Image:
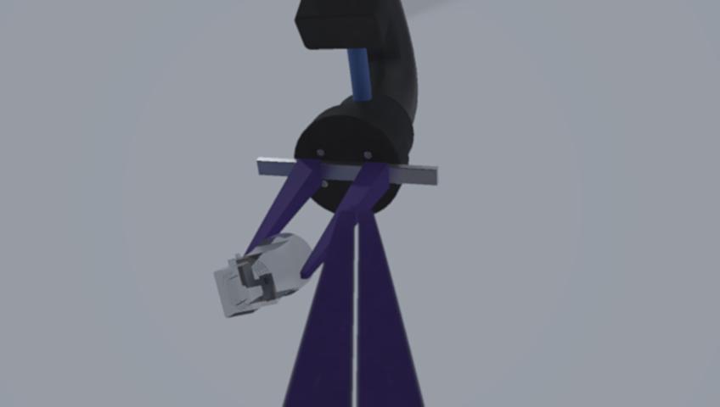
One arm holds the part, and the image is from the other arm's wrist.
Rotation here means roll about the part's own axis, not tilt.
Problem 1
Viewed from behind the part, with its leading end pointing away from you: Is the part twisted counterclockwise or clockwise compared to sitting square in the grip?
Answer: Clockwise

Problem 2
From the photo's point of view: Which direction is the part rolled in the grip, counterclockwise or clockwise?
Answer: Counterclockwise

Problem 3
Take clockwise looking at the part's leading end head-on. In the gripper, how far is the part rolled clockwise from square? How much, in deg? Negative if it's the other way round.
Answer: -16

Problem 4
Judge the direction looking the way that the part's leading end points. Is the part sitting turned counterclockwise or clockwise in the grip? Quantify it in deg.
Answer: Clockwise, 16 deg
